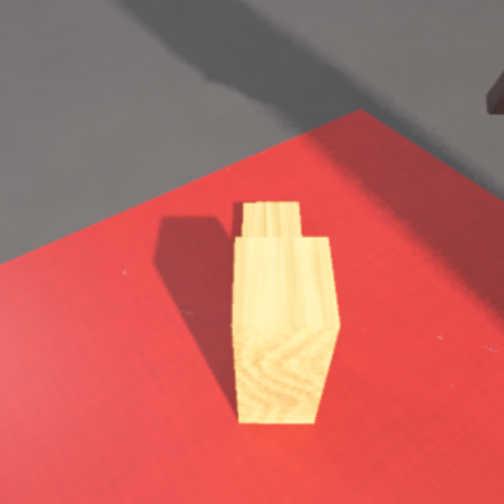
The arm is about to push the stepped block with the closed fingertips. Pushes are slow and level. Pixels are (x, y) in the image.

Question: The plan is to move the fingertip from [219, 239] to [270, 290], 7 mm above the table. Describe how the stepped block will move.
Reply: It slides, and turns clockwise by about 25° (seen from above).
